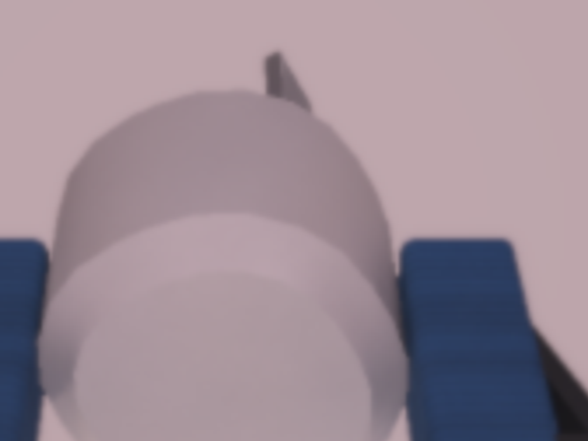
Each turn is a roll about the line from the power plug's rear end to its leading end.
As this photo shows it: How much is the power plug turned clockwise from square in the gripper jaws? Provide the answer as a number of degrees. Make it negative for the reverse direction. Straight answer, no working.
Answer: -28.4
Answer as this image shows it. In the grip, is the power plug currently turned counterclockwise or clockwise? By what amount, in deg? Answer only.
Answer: counterclockwise, 28.4°
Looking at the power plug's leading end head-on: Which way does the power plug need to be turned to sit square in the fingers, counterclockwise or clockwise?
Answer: counterclockwise
